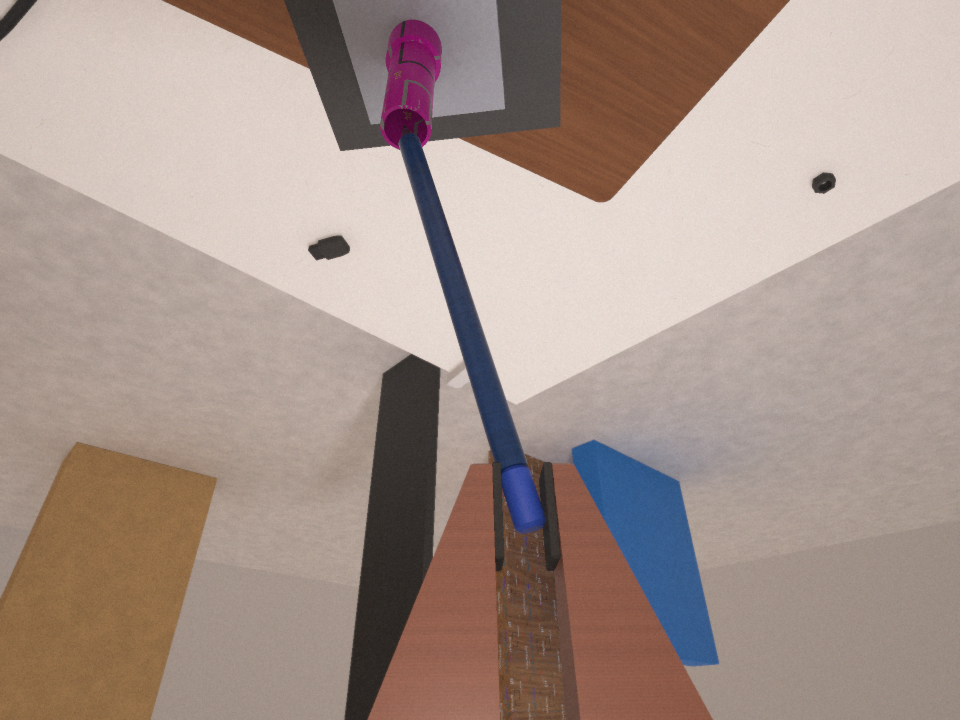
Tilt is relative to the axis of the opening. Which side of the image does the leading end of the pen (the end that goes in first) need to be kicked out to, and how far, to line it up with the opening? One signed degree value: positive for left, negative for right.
-16°
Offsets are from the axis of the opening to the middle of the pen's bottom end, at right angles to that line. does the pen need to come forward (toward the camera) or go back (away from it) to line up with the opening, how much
back, 1.8 mm
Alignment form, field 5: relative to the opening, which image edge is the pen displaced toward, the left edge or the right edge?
Left edge
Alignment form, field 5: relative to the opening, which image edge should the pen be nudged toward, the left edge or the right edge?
Right edge
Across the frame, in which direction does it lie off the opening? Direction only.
left
